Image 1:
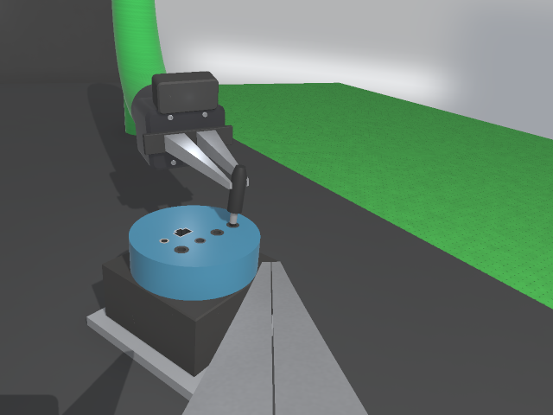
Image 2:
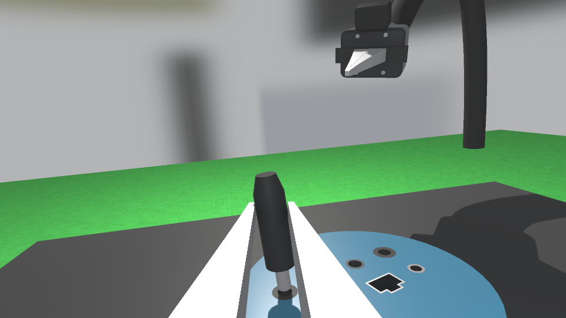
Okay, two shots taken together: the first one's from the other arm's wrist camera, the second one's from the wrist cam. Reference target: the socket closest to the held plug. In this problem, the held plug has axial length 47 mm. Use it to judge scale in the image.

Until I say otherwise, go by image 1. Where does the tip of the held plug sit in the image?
[232, 223]

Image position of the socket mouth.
[232, 224]

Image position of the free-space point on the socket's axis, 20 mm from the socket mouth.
[234, 201]

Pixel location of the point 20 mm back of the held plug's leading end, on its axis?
[236, 200]

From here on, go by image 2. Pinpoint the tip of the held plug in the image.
[284, 288]

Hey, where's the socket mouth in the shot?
[284, 291]

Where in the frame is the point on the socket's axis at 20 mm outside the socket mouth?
[281, 245]

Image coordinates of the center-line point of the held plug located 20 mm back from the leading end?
[277, 242]

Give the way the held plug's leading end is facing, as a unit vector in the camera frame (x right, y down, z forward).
[0.16, 0.97, 0.20]

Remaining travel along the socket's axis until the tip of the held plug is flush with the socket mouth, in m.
0.001 m

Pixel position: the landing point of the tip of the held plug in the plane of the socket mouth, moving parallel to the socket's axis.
[285, 291]

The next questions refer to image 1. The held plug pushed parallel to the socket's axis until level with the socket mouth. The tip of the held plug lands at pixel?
[232, 224]

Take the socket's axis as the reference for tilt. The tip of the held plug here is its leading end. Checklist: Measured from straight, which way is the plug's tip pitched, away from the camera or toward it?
The tip is pitched 2° toward the camera.

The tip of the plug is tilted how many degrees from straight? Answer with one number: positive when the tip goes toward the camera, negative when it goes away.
+2°

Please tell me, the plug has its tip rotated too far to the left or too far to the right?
Too far to the left.
